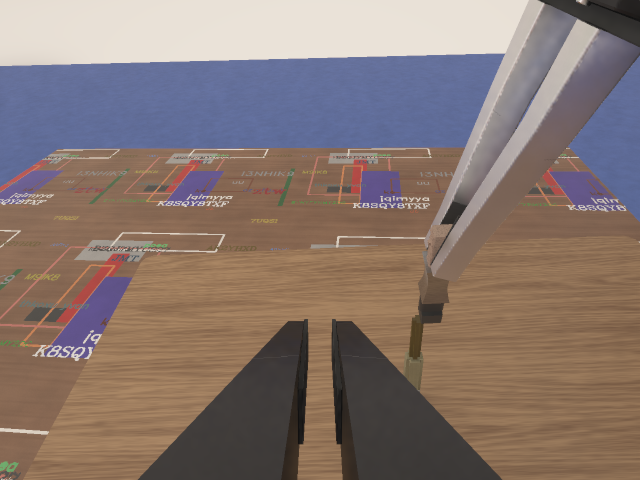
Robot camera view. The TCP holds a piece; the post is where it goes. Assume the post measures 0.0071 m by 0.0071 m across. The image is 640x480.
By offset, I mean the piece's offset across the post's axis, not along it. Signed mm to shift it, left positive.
7 mm
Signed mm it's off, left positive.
-7 mm
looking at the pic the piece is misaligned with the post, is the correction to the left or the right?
to the left
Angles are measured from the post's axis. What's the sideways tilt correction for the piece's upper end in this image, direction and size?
Left, 2°
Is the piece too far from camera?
Yes
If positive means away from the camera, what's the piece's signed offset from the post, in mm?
+2 mm
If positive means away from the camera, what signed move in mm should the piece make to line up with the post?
-2 mm
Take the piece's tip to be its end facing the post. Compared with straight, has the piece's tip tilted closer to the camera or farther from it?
Farther from the camera.
